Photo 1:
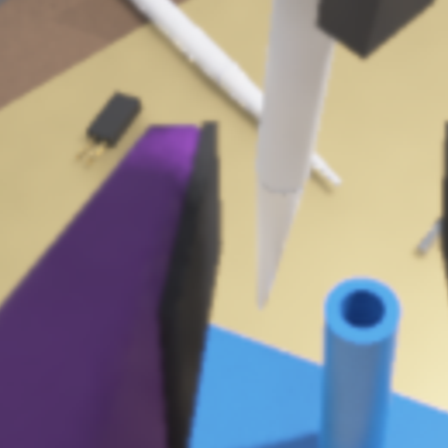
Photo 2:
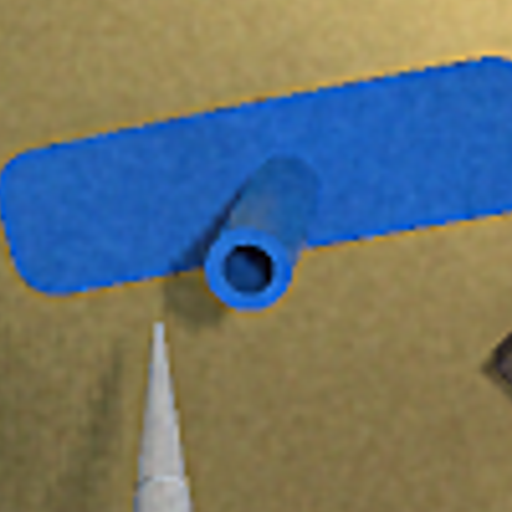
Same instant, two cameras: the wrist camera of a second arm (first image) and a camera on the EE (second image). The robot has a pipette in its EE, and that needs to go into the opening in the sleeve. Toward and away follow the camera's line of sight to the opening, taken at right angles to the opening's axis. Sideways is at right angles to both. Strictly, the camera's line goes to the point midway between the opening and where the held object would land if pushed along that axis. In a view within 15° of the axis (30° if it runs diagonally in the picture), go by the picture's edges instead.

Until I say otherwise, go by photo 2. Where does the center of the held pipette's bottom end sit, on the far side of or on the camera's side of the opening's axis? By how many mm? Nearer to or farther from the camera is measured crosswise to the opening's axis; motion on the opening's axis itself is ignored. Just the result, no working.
15.5 mm to the far side
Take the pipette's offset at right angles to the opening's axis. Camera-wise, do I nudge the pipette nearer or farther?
nearer
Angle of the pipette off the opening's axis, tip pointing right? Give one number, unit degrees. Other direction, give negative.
-13.6
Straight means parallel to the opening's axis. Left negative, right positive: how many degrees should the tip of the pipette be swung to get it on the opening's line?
13.6°
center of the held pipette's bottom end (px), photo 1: (261, 306)
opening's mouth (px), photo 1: (362, 309)
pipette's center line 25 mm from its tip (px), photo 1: (270, 245)
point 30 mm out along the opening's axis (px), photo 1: (371, 196)
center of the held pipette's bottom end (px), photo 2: (158, 327)
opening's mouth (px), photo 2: (248, 269)
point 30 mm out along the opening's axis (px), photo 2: (218, 333)
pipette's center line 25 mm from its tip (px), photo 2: (159, 406)
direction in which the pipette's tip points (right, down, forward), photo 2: [-0.13, -0.50, 0.86]
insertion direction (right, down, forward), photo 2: [0.07, -0.38, 0.92]
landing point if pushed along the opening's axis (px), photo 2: (158, 326)
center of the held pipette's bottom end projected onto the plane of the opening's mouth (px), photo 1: (261, 307)
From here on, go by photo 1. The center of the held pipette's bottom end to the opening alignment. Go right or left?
right
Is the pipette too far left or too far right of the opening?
left
